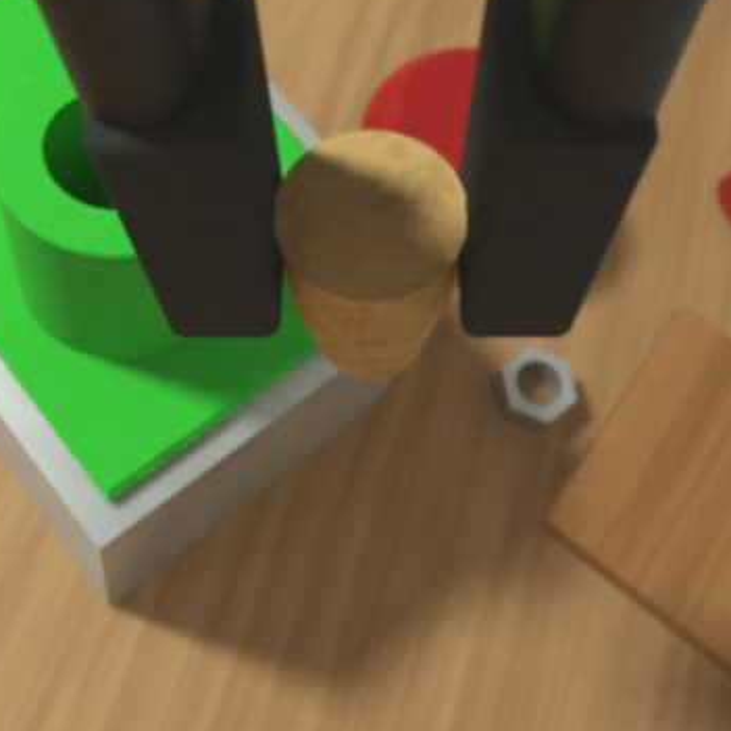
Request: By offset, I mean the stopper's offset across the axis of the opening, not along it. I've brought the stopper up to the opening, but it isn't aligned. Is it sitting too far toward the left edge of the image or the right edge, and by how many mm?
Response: The right edge, 34 mm
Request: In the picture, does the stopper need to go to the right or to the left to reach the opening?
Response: It needs to go to the left.
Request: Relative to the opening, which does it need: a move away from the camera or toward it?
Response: away
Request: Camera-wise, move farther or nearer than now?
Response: Farther
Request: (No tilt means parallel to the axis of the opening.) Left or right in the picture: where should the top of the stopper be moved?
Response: Right
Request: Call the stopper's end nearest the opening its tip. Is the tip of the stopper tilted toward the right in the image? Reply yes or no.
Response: yes
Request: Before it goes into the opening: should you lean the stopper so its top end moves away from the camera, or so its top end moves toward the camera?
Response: away
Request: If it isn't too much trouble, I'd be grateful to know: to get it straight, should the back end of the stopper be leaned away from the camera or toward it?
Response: Away
